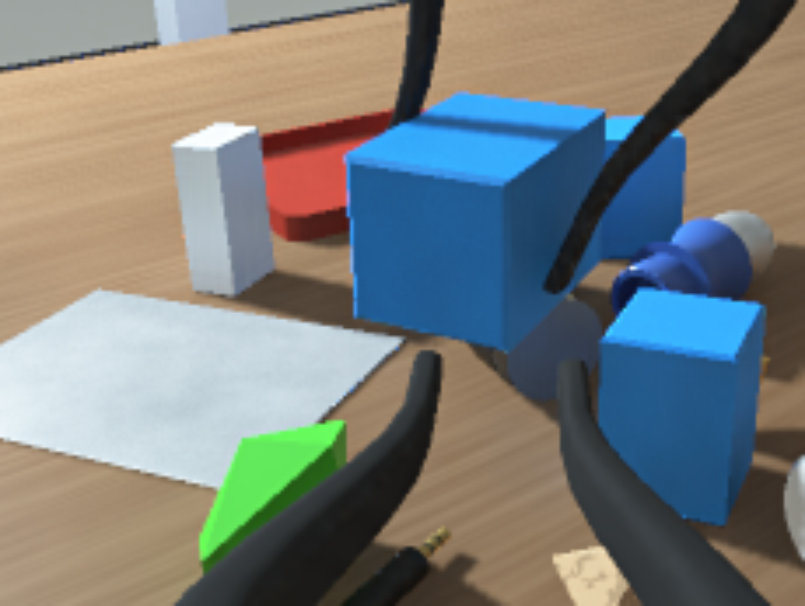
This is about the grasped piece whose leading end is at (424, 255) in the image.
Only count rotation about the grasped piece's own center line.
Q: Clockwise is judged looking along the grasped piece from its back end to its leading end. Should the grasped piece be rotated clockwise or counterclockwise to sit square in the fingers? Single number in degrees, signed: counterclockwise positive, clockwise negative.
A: +17
